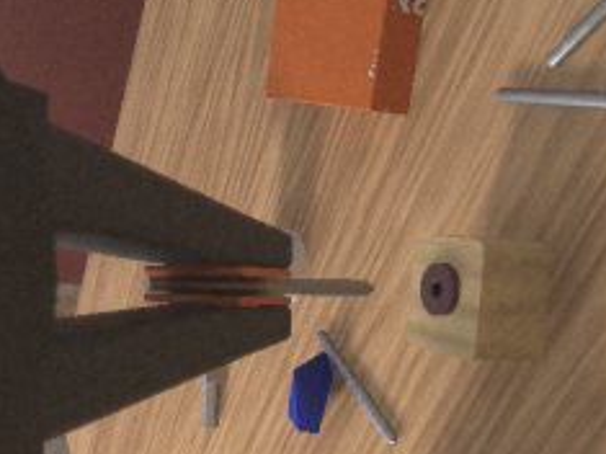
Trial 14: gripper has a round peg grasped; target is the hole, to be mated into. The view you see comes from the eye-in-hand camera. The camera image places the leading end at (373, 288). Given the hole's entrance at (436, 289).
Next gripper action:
It's lined up and straight, so slide it straight in.
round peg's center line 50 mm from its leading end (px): (184, 284)
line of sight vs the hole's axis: 53°
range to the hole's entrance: 22.8 cm
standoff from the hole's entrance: 19.3 mm
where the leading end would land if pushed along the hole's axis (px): (436, 289)
